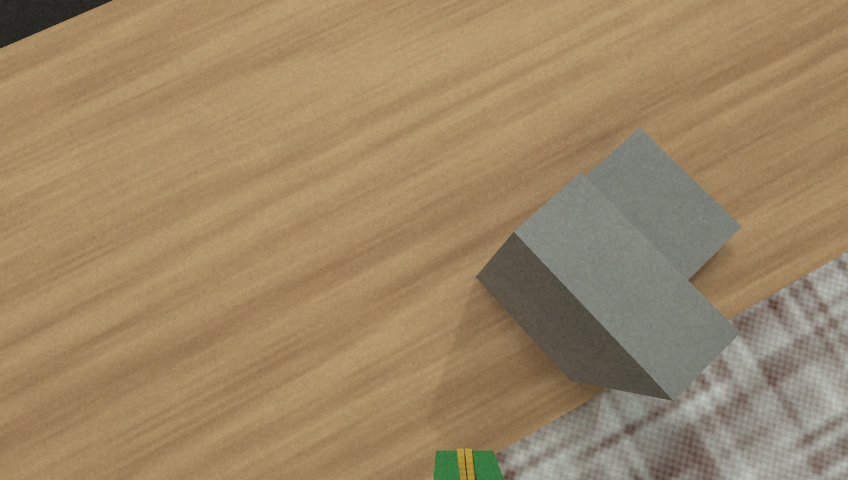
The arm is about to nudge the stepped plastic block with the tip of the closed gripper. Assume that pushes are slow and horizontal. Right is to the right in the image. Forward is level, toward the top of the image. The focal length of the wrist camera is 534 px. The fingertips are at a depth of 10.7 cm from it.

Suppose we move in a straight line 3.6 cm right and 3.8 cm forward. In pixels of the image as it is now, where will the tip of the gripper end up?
[628, 275]

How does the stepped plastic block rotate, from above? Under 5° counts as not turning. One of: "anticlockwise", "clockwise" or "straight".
straight

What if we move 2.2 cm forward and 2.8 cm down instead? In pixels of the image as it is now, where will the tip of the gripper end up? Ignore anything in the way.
[451, 351]

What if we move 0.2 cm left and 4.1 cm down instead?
[441, 433]

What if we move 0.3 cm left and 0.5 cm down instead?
[444, 459]

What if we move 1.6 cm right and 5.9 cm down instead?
[497, 424]

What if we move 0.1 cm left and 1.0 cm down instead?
[452, 455]
